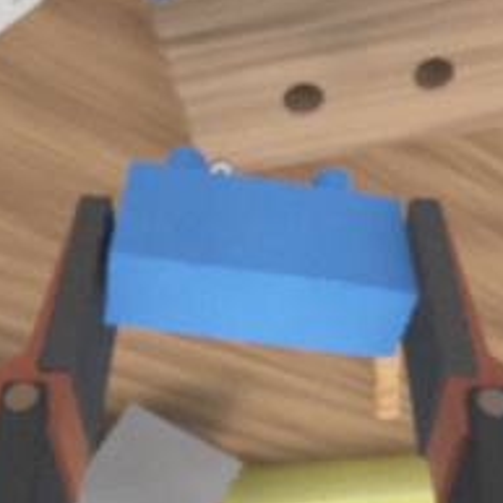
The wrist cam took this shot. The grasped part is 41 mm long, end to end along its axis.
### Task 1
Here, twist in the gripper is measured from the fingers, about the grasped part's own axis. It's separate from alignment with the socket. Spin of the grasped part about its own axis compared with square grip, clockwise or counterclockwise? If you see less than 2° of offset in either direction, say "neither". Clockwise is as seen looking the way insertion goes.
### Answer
clockwise
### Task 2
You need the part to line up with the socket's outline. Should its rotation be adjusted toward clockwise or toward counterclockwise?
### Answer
It should be adjusted toward counterclockwise.
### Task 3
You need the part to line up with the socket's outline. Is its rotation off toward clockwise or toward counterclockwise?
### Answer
It's off toward clockwise.
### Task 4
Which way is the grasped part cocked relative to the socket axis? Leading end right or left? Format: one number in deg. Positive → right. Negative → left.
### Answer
2
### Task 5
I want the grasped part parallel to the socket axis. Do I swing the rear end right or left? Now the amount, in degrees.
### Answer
right, 2°
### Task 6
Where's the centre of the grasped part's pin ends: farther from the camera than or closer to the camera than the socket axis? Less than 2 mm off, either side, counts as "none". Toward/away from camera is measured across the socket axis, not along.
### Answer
closer
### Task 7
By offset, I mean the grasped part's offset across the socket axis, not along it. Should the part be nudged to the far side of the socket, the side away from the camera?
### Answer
Yes
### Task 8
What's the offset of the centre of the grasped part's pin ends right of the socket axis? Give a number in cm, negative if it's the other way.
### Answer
-2.7
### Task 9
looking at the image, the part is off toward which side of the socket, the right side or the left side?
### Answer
the left side
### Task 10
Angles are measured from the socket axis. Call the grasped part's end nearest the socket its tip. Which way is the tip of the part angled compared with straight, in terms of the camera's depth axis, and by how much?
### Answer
Away from the camera, 9°
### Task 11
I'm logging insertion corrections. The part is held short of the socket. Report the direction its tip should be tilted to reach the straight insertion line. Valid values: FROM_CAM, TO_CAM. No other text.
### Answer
TO_CAM
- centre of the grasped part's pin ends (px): (260, 172)
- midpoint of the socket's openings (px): (368, 88)
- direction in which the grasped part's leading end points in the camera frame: [0.00, -0.61, 0.79]
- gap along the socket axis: 2.8 cm
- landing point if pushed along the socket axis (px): (253, 90)
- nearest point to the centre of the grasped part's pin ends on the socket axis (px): (387, 168)
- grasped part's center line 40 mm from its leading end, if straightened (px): (272, 327)
